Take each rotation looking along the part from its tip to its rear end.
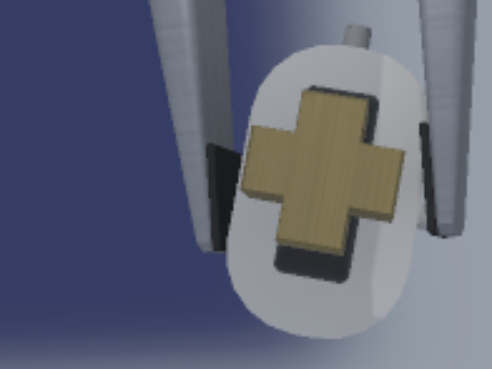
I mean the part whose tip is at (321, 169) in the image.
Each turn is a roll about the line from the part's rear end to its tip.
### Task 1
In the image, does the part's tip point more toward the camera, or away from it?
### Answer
Toward
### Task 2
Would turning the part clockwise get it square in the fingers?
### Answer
No
